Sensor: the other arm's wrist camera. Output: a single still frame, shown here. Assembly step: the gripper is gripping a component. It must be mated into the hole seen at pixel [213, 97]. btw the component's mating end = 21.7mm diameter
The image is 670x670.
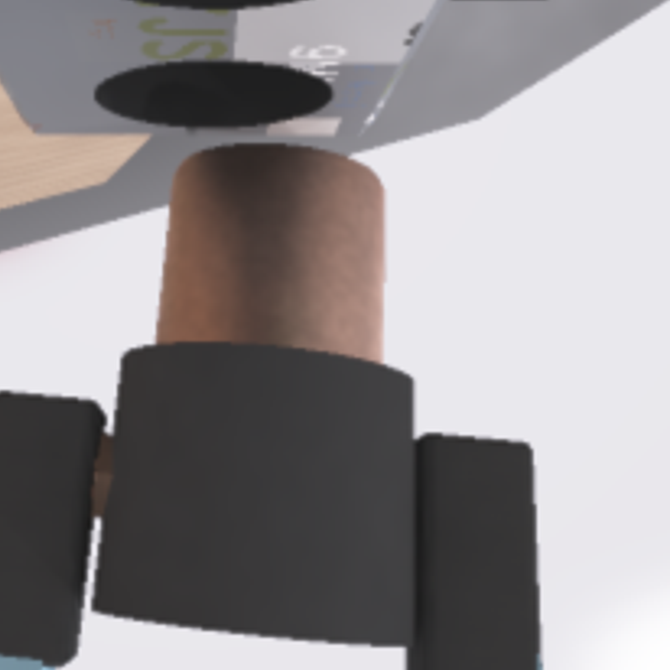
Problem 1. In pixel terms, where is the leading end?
[278, 179]
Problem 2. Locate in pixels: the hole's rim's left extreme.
[94, 99]
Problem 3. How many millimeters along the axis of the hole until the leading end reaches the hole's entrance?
5 mm
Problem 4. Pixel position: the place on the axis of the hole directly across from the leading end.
[213, 146]
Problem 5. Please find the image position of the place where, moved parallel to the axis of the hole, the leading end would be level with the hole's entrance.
[277, 135]
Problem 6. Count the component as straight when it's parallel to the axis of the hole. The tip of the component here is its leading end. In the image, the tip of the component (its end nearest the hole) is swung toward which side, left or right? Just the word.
right
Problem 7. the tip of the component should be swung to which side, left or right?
left
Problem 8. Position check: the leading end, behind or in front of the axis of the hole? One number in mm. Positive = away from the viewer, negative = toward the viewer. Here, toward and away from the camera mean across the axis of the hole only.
14
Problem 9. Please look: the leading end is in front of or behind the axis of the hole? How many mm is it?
14 mm behind
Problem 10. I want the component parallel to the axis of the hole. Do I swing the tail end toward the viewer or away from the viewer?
Away
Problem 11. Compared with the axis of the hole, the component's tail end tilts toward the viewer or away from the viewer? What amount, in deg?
7° toward
